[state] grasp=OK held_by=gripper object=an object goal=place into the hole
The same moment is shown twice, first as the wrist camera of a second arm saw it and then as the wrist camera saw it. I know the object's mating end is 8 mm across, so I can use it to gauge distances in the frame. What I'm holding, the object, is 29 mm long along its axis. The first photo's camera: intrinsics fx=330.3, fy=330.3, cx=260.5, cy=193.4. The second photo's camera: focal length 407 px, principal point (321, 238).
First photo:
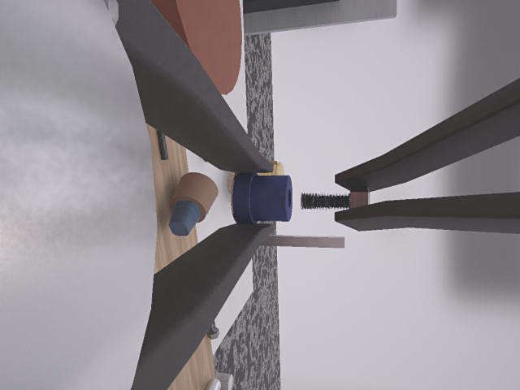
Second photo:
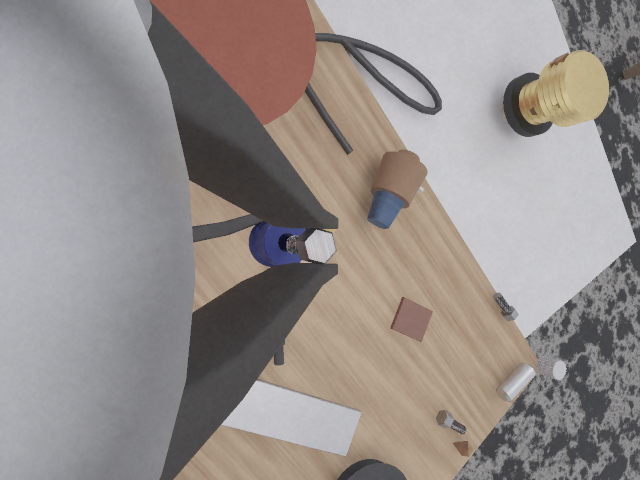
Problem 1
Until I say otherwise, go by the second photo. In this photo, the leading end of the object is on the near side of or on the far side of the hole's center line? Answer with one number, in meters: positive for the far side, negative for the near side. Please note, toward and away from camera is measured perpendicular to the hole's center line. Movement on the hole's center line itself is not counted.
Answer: 0.0014

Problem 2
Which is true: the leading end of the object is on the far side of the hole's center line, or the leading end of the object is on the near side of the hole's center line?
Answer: far side

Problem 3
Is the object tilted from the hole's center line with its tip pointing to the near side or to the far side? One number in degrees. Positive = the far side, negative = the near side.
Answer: -1

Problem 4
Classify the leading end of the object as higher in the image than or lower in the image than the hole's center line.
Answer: lower

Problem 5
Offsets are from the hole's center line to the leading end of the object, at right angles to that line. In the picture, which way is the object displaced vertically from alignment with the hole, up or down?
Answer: Down
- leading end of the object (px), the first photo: (301, 201)
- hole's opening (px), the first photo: (289, 198)
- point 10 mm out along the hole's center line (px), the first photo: (311, 198)
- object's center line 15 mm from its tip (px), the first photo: (335, 201)
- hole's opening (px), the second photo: (287, 242)
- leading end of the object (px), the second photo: (294, 244)
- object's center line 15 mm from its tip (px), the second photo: (306, 245)
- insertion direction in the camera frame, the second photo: [-0.38, 0.00, 0.92]
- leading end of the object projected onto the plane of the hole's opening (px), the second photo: (290, 244)
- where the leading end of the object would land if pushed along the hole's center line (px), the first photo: (289, 201)

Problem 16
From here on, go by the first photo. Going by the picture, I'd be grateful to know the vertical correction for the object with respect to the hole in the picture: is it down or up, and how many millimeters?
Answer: Up, 1.2 mm
